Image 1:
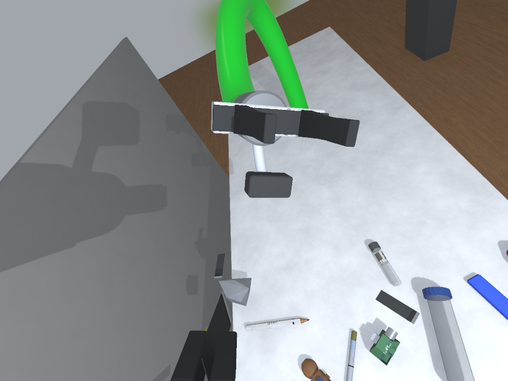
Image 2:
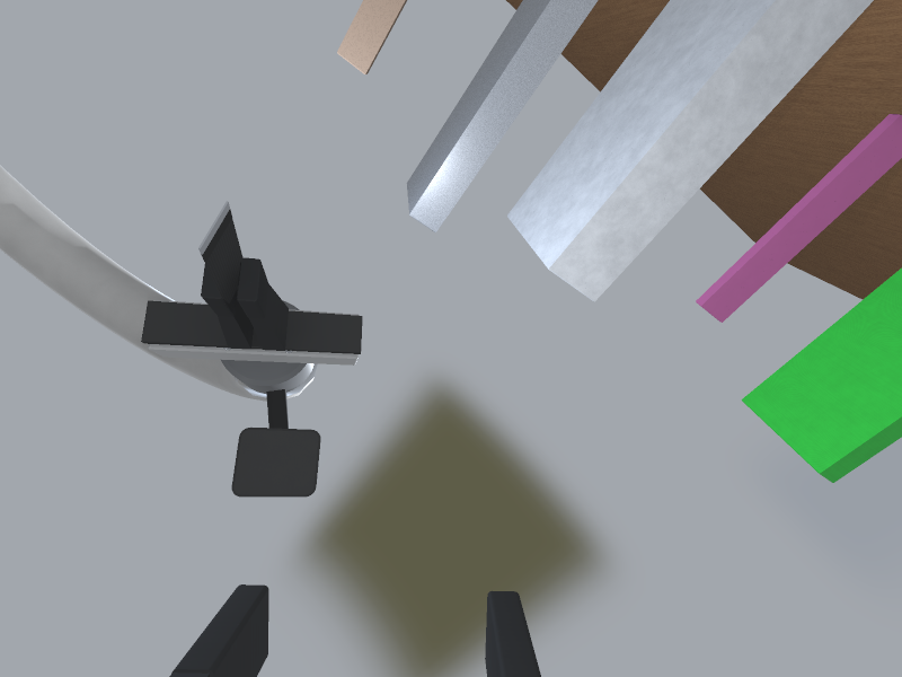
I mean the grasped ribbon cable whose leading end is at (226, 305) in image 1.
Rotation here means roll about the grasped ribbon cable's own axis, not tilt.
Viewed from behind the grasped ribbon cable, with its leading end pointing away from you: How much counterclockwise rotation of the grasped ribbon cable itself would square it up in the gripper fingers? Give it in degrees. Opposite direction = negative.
-19

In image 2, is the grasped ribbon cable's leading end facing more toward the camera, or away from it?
toward

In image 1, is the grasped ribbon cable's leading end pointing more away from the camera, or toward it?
away
